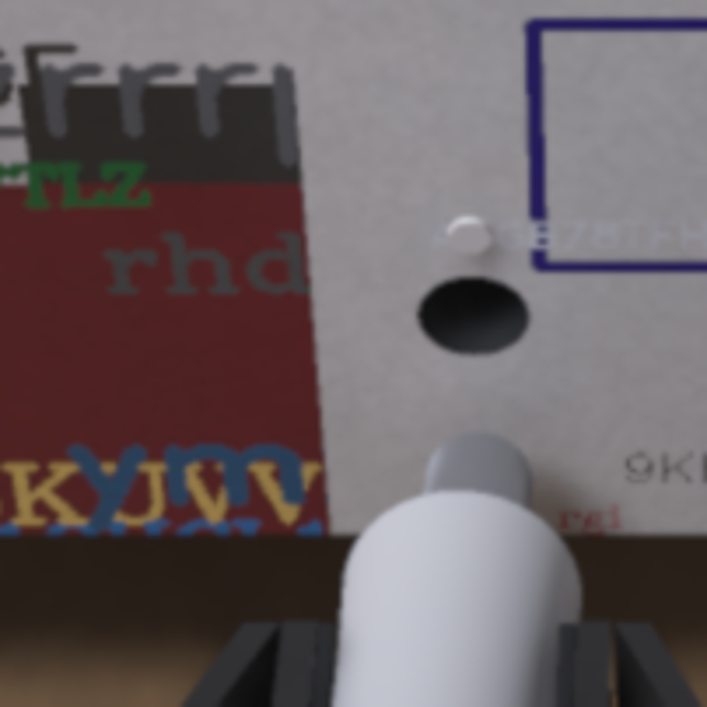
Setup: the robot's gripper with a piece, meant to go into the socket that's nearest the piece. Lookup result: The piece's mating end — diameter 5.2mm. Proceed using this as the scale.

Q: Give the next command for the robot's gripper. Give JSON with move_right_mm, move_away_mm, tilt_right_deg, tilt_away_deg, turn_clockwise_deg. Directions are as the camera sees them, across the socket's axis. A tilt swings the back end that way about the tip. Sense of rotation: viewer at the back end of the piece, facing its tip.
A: {"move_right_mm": -0.7, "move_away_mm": -8.5, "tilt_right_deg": 3, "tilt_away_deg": 16, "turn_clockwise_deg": 0}

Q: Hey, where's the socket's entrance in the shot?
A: (473, 316)

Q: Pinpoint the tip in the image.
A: (480, 476)

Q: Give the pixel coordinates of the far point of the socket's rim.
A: (471, 356)

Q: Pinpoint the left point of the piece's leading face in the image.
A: (427, 472)

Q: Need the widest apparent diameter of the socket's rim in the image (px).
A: 113 px

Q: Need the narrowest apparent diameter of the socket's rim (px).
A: 80 px

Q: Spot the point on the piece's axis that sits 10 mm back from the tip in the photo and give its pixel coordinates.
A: (462, 596)

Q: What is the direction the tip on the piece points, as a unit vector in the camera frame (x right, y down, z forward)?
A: [0.03, -0.33, 0.94]

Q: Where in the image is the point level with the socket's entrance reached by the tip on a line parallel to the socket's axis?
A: (482, 439)

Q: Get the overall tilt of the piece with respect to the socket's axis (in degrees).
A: 16°

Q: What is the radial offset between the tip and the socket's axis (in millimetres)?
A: 8.5 mm
